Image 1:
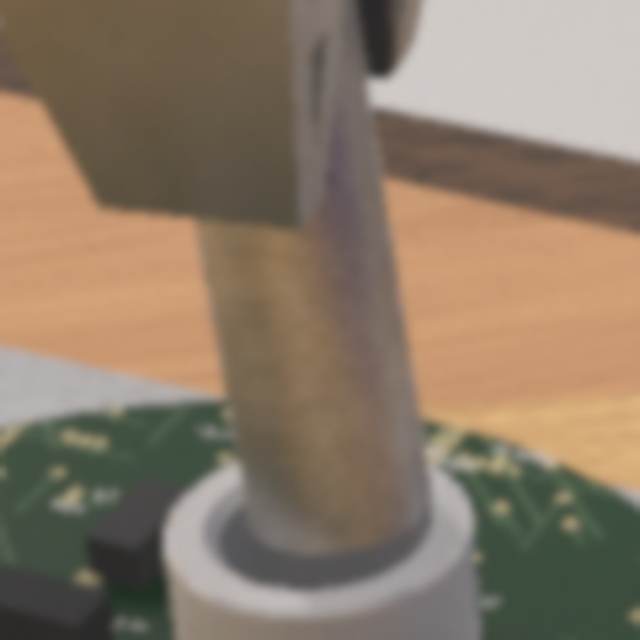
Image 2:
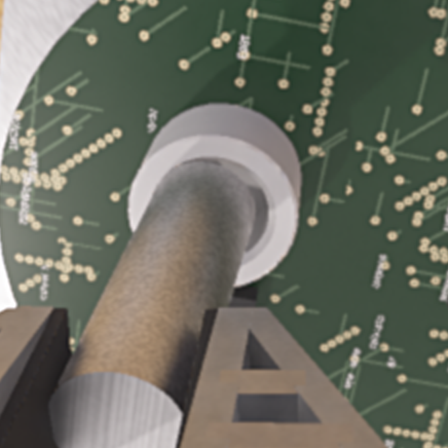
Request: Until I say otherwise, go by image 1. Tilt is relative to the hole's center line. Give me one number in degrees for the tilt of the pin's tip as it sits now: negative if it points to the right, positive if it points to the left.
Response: -4°

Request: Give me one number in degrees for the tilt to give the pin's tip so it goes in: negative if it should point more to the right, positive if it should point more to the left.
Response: +4°

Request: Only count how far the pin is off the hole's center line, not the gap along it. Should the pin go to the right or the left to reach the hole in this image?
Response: The left

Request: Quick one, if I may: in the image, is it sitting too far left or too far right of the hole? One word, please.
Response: right

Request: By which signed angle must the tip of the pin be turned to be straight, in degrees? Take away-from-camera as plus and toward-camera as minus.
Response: +6°

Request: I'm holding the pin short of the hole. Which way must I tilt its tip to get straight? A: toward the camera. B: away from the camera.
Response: B
